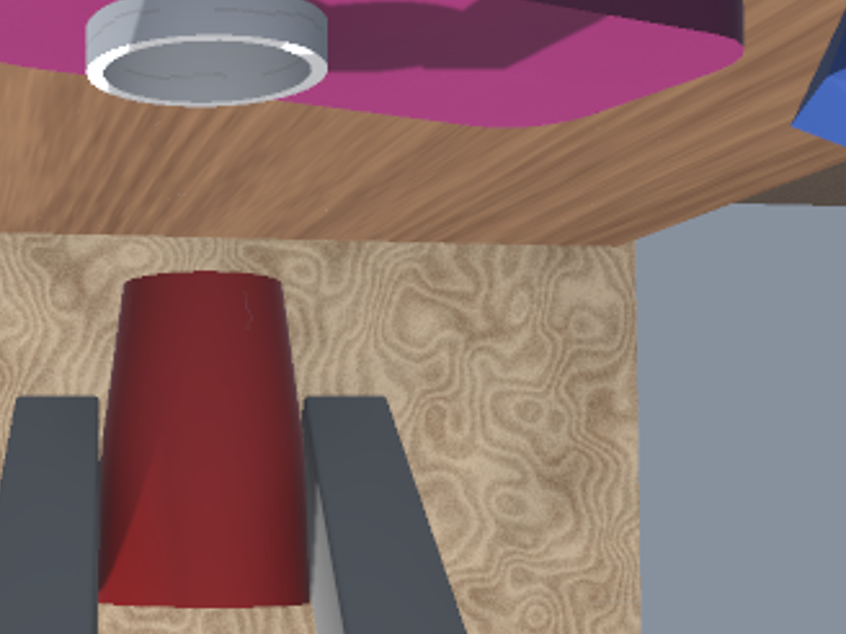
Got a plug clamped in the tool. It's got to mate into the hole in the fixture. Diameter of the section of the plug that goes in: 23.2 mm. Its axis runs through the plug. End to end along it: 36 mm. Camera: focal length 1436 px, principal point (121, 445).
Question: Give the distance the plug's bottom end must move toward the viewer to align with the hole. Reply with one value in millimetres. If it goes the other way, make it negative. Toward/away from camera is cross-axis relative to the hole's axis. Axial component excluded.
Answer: 5
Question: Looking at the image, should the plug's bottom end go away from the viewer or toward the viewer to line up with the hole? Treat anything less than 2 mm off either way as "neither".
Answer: Toward
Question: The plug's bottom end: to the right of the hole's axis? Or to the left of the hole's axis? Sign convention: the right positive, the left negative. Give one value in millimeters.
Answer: -1
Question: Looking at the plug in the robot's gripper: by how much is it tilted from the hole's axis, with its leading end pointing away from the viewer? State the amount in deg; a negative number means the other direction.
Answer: 1
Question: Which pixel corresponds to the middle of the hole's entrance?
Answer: (206, 73)
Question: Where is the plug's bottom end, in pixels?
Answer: (202, 285)
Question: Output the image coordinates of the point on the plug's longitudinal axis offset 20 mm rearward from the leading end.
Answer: (202, 457)
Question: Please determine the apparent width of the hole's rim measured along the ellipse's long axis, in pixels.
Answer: 208
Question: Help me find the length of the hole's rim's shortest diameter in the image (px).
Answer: 62
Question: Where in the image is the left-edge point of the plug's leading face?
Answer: (123, 285)
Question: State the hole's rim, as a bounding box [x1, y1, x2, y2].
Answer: [103, 40, 310, 102]
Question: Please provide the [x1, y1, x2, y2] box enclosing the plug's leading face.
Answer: [123, 271, 281, 297]
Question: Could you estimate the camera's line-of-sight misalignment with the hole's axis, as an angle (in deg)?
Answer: 73
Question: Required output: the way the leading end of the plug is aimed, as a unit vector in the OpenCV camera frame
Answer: [0.00, -1.00, 0.06]
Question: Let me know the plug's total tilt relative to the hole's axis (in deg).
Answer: 1
